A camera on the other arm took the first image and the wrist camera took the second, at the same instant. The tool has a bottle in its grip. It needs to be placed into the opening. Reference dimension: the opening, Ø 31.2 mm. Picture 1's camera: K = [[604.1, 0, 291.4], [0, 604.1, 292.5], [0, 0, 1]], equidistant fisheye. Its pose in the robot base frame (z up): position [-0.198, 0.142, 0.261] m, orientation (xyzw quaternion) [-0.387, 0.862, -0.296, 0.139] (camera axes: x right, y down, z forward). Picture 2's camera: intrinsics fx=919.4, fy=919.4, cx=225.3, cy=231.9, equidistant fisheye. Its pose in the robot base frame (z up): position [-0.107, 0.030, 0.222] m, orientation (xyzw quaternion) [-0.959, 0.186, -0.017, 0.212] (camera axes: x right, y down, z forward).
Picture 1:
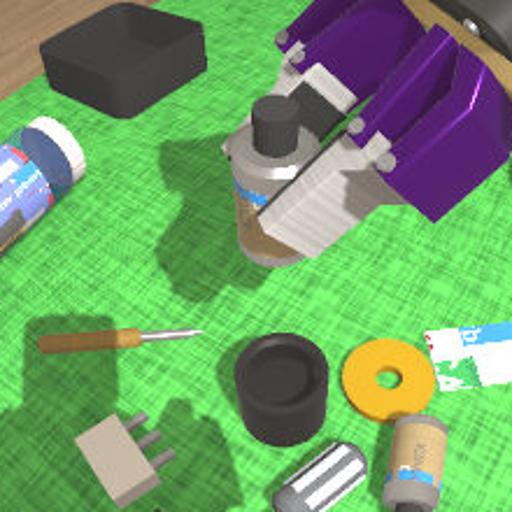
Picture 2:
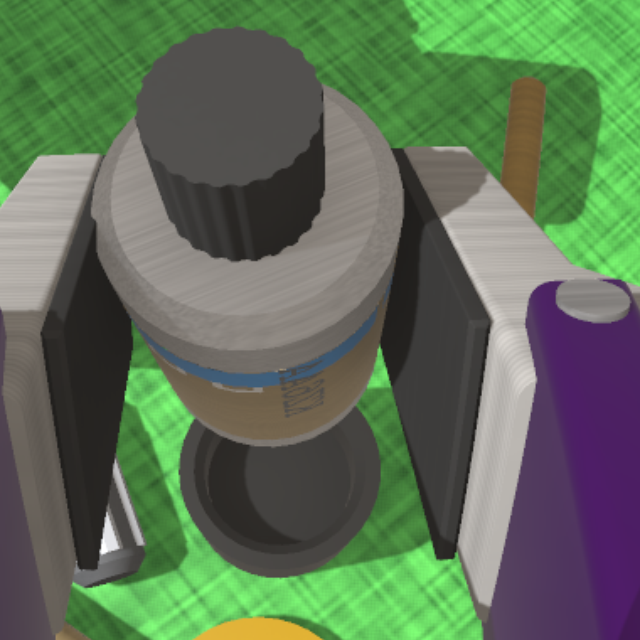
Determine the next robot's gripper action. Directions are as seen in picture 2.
Tilt the bottle's top 3° right, pivoting on its leading end. Then guide it straight in.
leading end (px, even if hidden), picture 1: (277, 240)
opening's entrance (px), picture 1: (281, 371)
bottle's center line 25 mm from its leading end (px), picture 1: (276, 184)
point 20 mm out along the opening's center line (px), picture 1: (280, 346)
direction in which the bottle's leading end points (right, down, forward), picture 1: [-0.01, 0.58, 0.81]
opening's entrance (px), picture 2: (280, 469)
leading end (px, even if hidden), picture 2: (271, 346)
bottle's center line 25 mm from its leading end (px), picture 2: (257, 266)
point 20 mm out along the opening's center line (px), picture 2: (281, 450)
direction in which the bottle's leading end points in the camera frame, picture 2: [0.10, 0.41, 0.91]
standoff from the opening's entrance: 84.4 mm
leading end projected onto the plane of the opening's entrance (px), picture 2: (270, 468)
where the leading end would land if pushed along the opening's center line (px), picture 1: (282, 375)
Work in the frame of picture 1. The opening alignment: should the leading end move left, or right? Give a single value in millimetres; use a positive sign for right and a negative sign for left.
-0.5
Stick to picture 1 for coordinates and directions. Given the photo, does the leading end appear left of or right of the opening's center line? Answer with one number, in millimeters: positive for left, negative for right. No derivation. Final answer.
-0.5
